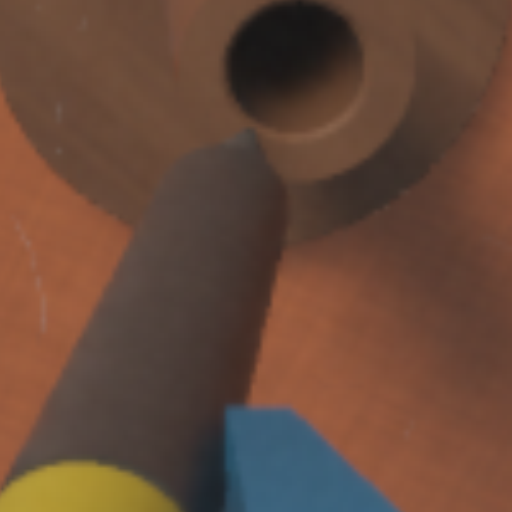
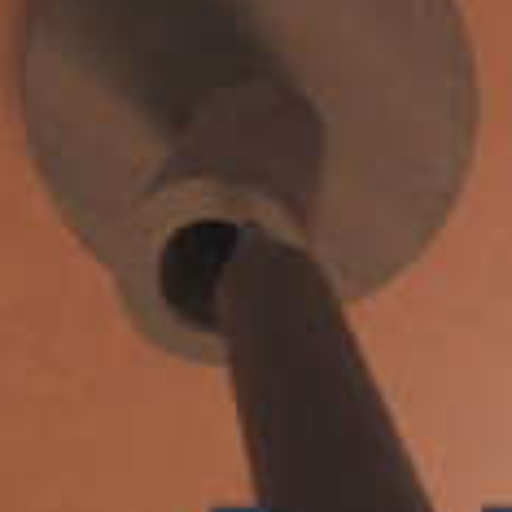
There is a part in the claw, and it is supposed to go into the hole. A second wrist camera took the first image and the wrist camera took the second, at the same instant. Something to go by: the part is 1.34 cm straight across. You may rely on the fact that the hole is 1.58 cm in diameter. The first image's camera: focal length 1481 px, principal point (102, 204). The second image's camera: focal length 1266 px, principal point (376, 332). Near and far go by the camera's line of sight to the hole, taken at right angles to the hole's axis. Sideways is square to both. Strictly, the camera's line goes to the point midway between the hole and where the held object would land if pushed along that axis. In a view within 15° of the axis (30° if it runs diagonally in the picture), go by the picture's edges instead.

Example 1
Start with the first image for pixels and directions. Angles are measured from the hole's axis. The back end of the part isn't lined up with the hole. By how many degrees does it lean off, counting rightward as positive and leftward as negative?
-10°
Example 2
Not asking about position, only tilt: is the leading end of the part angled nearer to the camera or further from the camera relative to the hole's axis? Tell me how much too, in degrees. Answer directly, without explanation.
Further, 5 degrees
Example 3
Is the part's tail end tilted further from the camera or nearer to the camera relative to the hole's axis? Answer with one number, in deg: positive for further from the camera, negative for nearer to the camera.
-5
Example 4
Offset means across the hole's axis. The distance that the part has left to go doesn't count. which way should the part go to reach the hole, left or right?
right
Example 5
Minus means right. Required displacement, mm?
-7.8 mm
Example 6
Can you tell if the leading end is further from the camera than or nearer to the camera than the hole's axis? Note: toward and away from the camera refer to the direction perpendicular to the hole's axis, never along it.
Further
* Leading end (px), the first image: (250, 133)
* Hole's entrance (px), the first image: (297, 70)
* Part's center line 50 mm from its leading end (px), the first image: (192, 288)
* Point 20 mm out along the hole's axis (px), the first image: (321, 118)
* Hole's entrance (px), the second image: (212, 275)
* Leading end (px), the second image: (248, 222)
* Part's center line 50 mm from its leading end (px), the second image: (298, 375)
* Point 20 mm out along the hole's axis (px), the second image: (192, 328)
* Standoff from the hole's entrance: 0.3 mm
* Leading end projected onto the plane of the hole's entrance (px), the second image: (248, 222)
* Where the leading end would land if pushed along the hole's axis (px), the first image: (249, 133)
